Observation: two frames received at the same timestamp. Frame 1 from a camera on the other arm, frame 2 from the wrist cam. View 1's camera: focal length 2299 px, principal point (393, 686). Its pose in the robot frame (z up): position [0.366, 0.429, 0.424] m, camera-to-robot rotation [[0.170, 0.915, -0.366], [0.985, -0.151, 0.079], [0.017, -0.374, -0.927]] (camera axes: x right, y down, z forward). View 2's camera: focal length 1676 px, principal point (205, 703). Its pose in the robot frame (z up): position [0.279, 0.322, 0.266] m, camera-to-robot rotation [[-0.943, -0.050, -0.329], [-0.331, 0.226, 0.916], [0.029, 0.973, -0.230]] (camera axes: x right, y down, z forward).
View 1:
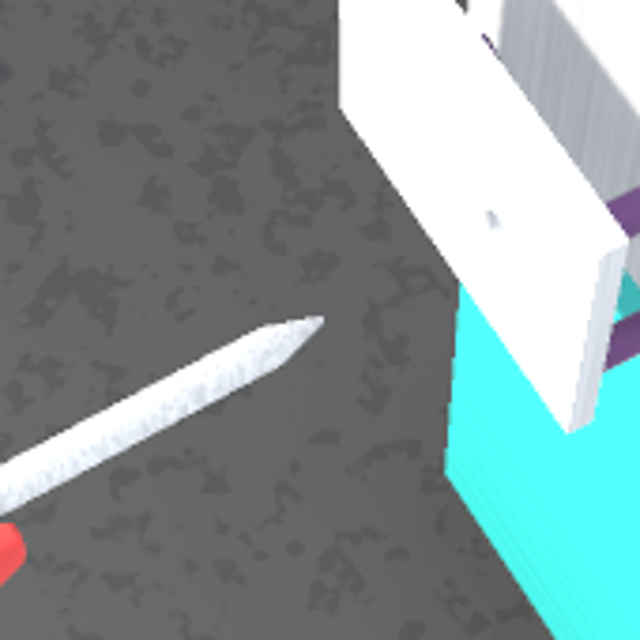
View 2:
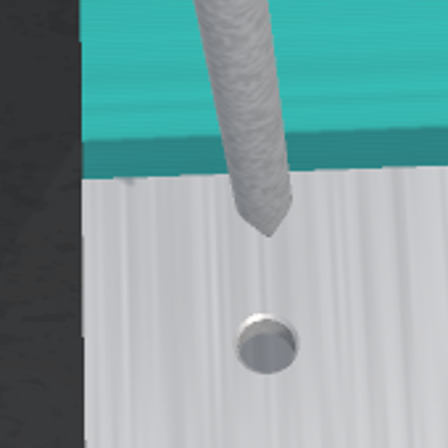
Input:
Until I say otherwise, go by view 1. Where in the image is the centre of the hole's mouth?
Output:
(497, 234)
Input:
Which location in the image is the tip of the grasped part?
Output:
(322, 318)
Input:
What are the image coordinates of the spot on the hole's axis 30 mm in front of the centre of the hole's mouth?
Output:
(279, 343)
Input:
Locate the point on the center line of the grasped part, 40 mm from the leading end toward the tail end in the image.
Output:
(29, 475)
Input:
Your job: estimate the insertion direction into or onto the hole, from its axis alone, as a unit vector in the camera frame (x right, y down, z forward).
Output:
[0.86, -0.47, 0.20]
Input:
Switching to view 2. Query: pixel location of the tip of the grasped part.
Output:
(269, 233)
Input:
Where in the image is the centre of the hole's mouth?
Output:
(266, 343)
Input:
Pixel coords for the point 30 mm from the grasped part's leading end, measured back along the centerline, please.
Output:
(241, 66)
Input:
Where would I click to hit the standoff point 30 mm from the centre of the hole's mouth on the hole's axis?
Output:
(269, 191)
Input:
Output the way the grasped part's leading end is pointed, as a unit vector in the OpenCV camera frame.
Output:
[0.10, 0.13, 0.99]
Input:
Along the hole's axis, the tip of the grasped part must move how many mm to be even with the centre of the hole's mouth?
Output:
24.1 mm
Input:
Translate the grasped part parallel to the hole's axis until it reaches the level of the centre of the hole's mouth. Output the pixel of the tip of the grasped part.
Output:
(266, 350)
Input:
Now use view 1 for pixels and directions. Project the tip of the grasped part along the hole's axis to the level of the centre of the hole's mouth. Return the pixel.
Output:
(497, 231)
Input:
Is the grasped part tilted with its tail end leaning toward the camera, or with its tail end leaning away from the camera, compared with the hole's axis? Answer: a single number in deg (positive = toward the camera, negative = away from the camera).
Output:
7
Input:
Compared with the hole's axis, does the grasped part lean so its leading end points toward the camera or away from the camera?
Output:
Away
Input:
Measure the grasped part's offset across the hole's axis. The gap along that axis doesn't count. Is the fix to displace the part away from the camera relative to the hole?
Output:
Yes
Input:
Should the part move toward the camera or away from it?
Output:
away
